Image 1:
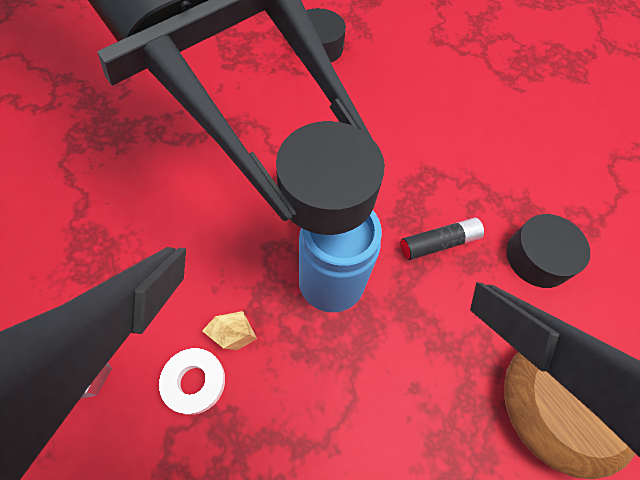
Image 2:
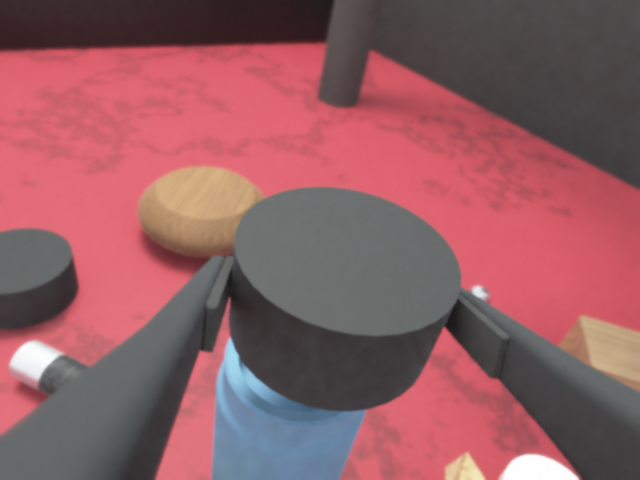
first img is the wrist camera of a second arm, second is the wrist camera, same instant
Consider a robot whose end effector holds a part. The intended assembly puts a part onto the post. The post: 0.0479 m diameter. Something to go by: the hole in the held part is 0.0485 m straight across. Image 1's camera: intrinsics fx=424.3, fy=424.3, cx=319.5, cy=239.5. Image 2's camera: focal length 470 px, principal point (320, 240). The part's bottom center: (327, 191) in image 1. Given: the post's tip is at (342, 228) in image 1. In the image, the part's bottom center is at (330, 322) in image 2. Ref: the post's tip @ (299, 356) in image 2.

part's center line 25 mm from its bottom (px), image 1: (330, 163)
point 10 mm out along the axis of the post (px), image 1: (343, 220)
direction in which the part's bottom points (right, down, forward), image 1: [-0.05, 0.45, 0.89]
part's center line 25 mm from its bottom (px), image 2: (349, 249)
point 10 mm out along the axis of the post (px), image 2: (304, 336)
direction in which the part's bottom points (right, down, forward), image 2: [-0.17, 0.78, 0.60]
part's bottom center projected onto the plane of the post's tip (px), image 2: (312, 389)
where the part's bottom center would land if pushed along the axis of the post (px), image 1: (324, 219)

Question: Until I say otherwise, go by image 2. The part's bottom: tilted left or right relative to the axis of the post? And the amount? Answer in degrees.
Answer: 0°

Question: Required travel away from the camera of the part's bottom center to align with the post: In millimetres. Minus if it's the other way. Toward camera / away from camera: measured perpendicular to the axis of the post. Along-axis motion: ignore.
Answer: 10.8

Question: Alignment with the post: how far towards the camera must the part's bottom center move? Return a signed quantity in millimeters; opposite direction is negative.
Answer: -10.8

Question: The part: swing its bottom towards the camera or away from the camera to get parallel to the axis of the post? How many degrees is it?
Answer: 0°

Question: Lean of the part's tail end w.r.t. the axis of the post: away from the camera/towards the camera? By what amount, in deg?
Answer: 0°

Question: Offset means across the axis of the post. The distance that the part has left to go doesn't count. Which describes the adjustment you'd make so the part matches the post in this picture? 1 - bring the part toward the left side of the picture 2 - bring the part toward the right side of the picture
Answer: 1

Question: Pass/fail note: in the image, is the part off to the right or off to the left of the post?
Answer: Off to the right

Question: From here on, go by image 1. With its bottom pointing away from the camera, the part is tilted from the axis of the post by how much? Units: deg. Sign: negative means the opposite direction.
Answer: 0
